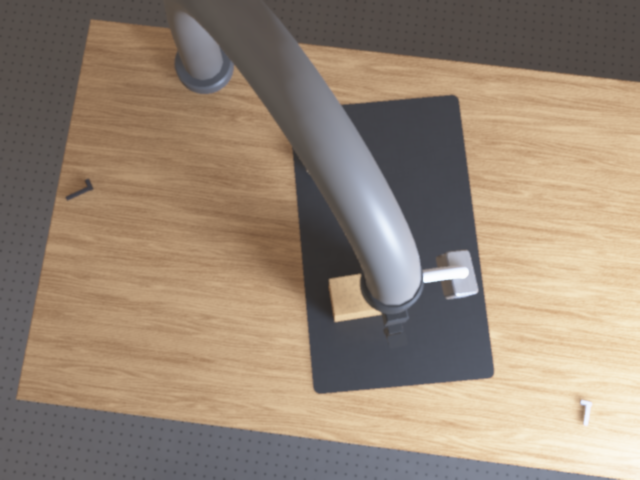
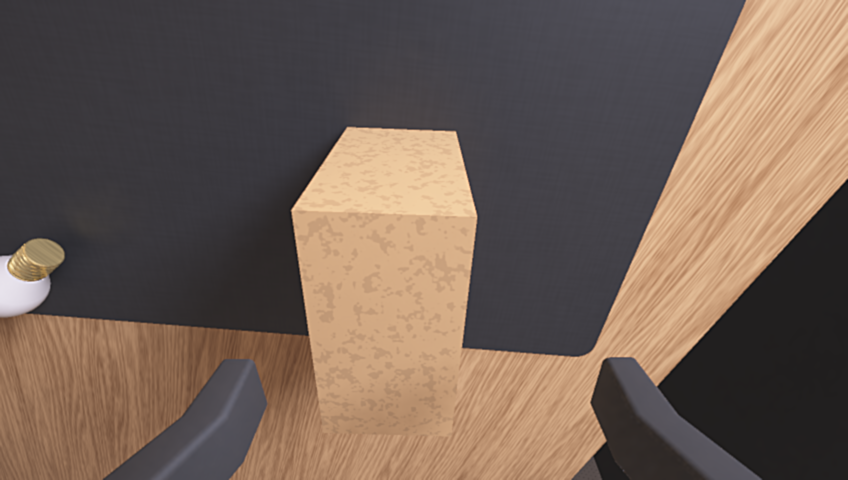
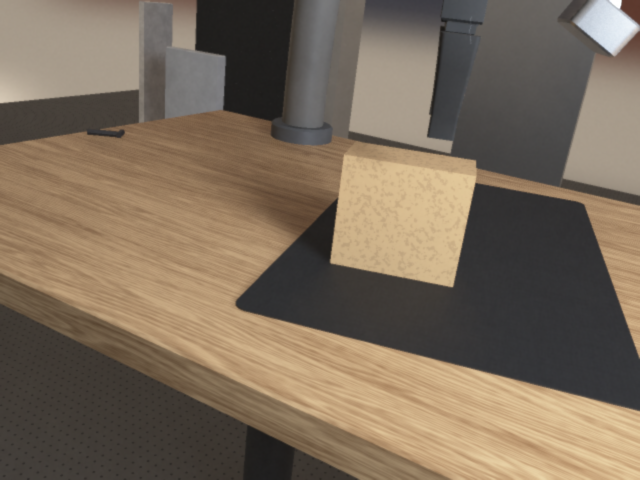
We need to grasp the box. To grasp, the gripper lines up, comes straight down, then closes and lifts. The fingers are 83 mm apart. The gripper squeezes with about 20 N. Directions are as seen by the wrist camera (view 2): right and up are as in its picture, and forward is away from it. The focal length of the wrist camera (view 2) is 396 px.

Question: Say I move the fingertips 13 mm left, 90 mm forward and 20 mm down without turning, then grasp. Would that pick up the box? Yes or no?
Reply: Yes

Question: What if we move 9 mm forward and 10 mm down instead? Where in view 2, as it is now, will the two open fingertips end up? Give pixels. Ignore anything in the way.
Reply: (275, 409) and (581, 408)

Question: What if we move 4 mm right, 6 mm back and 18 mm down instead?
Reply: (269, 470) and (623, 469)

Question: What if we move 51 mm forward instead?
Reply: (316, 335) and (537, 333)

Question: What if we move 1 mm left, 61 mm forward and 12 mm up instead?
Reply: (321, 298) and (528, 297)

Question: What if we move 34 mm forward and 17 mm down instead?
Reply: (303, 397) and (551, 396)

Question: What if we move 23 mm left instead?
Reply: (167, 383) and (501, 382)

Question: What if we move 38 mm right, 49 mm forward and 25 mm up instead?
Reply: (416, 268) and (639, 267)
